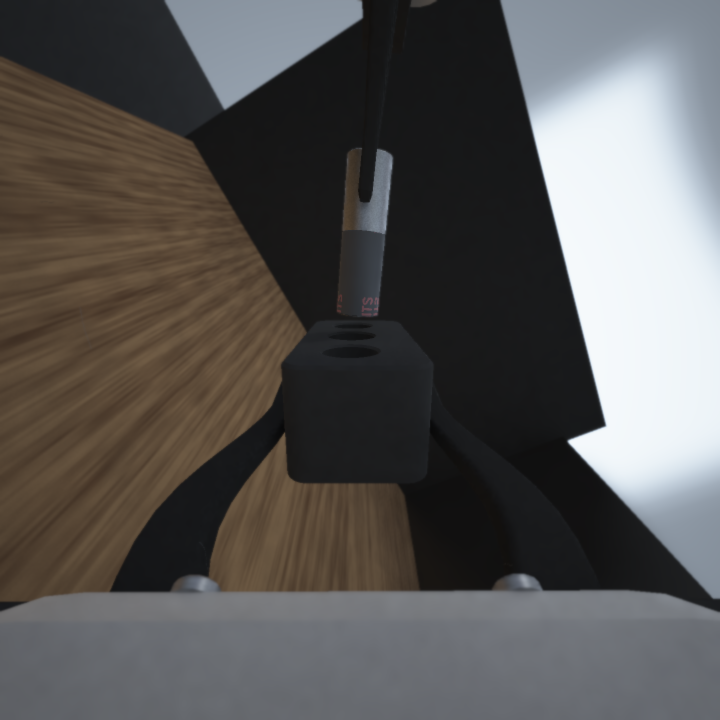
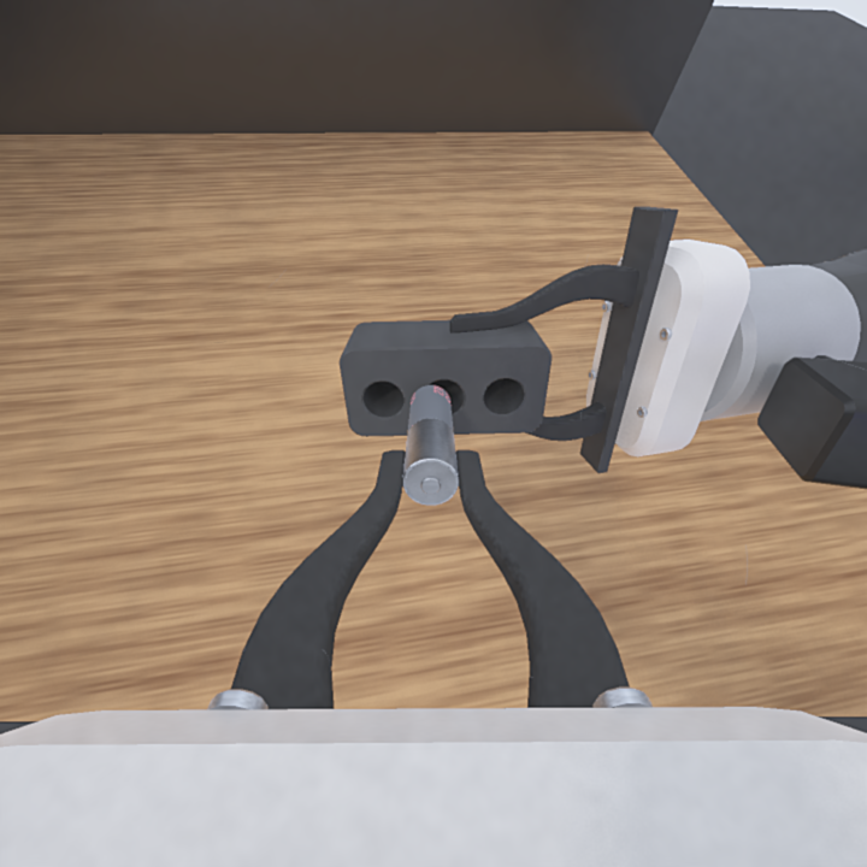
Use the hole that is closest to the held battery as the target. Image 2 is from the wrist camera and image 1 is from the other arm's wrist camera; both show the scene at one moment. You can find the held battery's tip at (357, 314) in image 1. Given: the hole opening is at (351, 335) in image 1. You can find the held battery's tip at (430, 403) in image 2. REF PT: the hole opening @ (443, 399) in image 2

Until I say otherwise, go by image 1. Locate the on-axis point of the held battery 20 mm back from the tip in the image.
(362, 255)
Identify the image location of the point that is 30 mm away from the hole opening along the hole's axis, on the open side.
(351, 242)
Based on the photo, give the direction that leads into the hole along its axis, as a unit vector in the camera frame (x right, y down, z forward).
[0.00, 0.97, 0.25]
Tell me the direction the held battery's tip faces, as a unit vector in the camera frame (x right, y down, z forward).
[-0.09, 0.97, 0.25]
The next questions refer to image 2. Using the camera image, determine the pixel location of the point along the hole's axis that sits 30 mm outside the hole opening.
(447, 443)
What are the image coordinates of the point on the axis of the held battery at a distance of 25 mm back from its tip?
(430, 436)
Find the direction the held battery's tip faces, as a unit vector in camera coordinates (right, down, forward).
[-0.01, -0.47, 0.88]
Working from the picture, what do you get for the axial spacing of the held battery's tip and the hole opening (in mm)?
6.6 mm
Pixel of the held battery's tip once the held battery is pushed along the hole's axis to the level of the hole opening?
(430, 395)
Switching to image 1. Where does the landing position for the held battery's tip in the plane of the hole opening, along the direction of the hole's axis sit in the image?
(357, 332)
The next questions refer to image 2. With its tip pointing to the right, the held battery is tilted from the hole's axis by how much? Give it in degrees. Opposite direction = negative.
0
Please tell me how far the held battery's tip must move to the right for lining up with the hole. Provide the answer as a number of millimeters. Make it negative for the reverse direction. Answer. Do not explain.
4.9
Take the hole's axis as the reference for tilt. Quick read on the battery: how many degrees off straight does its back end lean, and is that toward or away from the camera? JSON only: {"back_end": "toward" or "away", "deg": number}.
{"back_end": "toward", "deg": 5}
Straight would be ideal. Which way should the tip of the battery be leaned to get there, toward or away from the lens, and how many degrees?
Toward the lens, 5°
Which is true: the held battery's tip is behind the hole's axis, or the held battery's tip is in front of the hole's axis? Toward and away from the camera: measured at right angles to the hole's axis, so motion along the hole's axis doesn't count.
in front
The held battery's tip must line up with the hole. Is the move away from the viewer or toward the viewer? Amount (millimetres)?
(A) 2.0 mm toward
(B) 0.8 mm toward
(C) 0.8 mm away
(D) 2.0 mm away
D
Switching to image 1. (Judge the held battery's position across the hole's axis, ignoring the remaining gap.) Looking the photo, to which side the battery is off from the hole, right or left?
Right
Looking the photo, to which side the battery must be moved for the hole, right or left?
Left
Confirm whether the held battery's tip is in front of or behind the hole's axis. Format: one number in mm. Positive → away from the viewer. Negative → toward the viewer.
5.0
